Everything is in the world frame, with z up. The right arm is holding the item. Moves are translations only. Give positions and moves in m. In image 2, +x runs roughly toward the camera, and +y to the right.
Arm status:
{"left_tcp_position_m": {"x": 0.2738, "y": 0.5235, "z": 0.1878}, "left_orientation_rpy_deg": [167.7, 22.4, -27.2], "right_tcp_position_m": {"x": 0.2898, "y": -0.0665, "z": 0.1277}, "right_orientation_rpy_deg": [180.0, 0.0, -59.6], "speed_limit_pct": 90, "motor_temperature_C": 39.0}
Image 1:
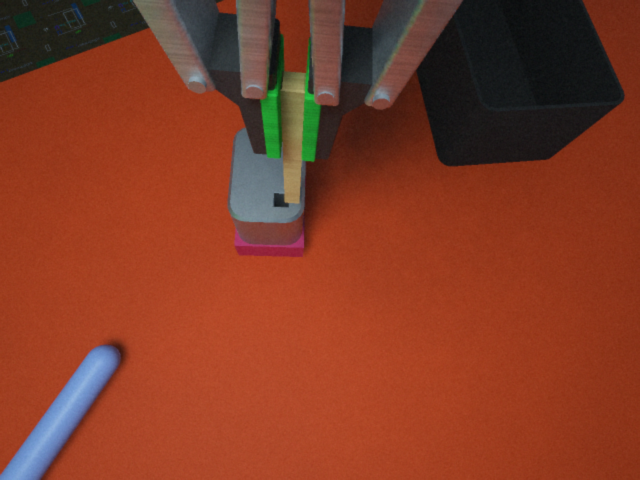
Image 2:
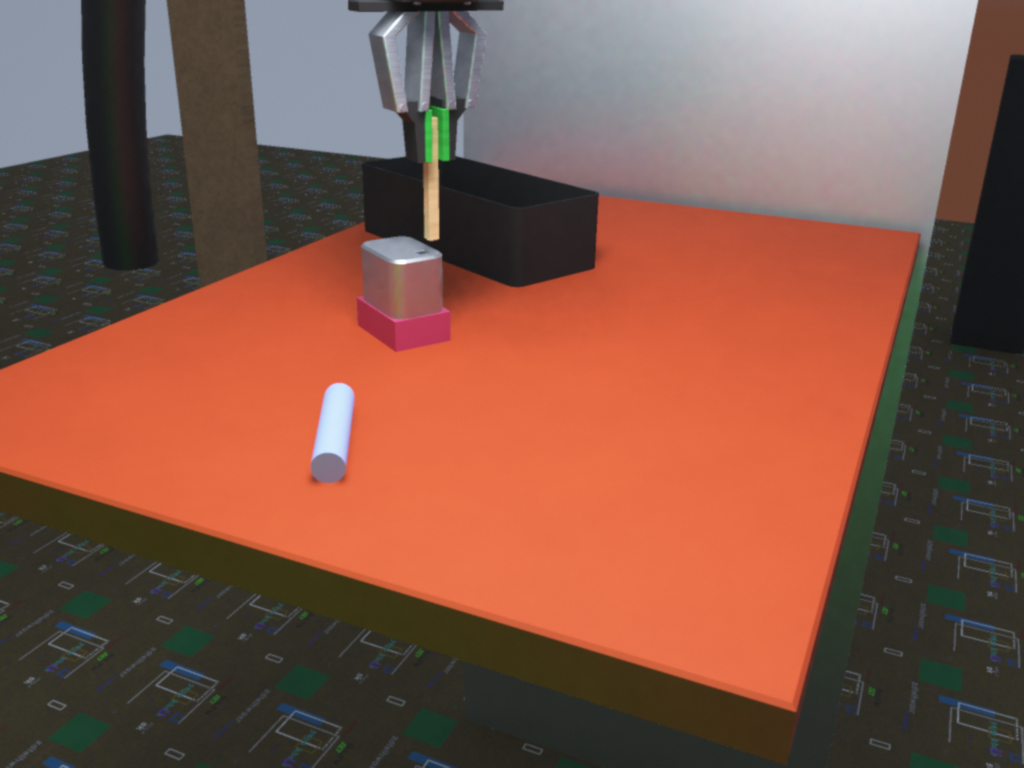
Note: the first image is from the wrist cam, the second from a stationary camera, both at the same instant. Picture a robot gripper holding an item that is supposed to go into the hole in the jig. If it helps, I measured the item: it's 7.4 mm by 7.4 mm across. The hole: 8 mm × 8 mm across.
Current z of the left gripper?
0.1878
